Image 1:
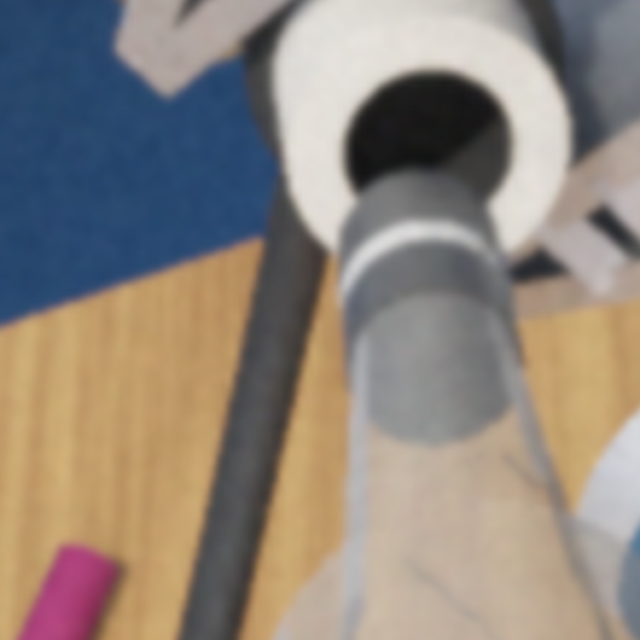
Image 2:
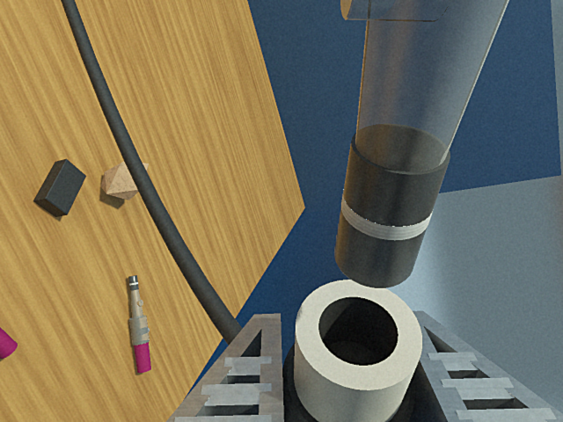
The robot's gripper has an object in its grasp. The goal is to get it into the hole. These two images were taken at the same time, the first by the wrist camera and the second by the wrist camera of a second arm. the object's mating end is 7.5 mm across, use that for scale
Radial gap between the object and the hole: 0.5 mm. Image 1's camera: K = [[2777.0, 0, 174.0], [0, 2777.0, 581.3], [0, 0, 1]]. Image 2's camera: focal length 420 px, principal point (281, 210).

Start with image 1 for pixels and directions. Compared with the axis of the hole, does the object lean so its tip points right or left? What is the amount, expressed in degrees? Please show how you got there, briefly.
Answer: Tip at (417, 244)
30 mm back along its center line: (465, 586)
If it were straight, that would be at (501, 585)
The difference has a component of 35.2 px left
At about 28.02 px/mm, that's 35.2 / 28.02 = 1.3 mm
Its back end leans asin(1.3 / 30) = 2° that way, so its tip points right
Answer: 2° right
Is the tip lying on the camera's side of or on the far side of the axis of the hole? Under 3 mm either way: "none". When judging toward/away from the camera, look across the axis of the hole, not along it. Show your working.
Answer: Image 1: tip at (417, 244), hole at (427, 150)
Image 2: tip at (372, 259), hole at (358, 328)
Let g be the gap along the axis, d the offset away from image 1's camera, and s the offset to the right in image 1
s ≈ -1.5 mm
In image 1 it looks 3.9 mm out along the axis: 0.39 g + 0.92 d + 0.01 s = 3.9
In image 2 it looks 6.6 mm out along the axis: 0.56 g + 0.16 d - 0.81 s = 6.6
Solving: g = 9.6 mm, d = 0.2 mm
Answer: none
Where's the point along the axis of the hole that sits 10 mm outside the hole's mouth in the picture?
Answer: (451, 235)
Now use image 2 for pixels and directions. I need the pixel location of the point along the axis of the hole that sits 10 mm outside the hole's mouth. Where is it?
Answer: (370, 267)
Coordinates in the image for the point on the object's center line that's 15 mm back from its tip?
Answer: (407, 115)
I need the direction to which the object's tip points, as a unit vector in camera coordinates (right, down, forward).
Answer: [-0.03, 0.77, 0.64]
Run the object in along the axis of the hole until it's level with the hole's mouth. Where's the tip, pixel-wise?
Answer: (360, 317)
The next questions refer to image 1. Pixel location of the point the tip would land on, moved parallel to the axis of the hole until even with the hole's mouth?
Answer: (398, 165)
